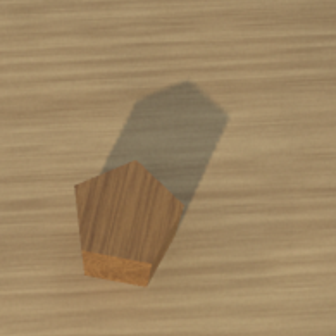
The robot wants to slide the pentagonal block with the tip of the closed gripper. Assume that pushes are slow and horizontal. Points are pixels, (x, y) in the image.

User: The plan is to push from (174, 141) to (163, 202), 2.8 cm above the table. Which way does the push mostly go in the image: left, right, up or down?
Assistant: down

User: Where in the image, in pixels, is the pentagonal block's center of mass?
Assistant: (124, 227)

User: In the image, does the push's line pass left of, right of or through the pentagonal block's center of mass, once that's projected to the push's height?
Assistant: Right of it

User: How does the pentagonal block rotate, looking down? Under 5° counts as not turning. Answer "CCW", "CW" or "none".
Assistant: CW
